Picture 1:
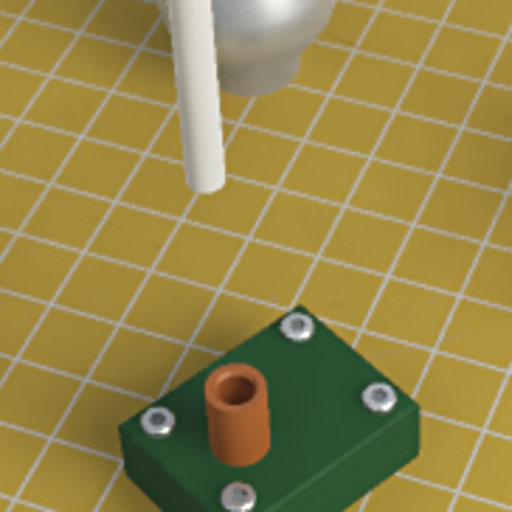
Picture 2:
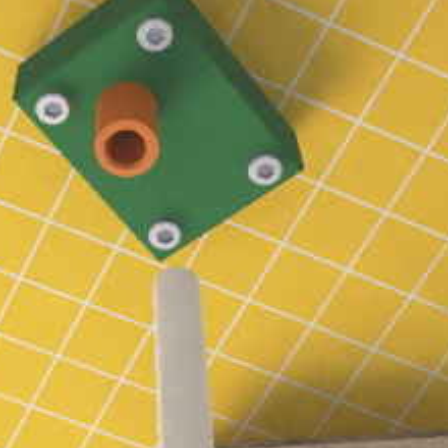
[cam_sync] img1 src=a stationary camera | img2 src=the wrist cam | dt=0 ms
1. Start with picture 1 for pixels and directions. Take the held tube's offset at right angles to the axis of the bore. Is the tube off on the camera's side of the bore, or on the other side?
the other side
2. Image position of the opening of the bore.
[235, 387]
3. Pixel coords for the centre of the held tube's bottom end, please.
[205, 178]
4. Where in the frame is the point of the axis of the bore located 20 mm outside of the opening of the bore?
[229, 315]
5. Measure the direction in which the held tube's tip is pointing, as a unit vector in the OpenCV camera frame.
[0.05, 0.68, 0.73]
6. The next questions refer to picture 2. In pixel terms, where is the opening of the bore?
[126, 148]
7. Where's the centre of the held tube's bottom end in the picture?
[176, 285]
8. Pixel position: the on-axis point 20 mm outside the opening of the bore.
[126, 205]
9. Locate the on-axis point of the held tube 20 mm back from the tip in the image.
[181, 370]
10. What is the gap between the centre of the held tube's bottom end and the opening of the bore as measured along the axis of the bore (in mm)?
47
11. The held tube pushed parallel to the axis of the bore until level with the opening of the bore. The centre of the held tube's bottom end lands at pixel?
[167, 137]
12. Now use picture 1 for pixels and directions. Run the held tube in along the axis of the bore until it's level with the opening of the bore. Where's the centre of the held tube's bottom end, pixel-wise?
[222, 358]
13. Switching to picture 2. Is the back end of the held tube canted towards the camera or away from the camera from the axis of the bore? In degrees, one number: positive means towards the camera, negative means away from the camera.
0.0
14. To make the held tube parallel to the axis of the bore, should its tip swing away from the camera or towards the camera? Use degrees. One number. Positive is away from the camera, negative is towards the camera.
0.0
